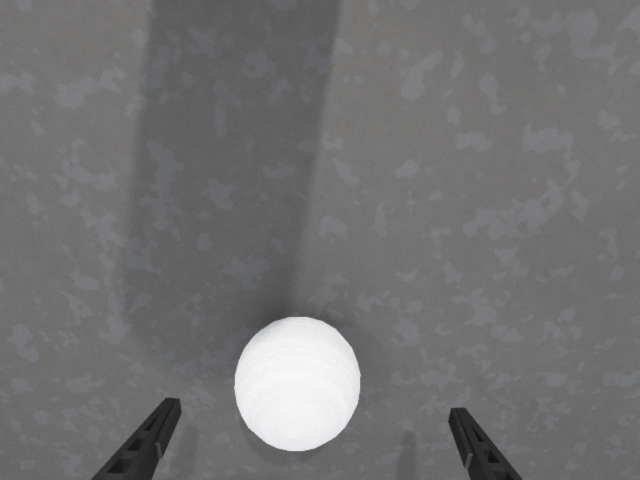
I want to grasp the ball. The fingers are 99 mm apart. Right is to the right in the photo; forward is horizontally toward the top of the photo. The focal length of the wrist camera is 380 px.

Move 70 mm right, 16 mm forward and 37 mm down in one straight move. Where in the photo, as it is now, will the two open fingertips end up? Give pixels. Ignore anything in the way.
(362, 312) and (588, 319)

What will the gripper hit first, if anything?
The ball
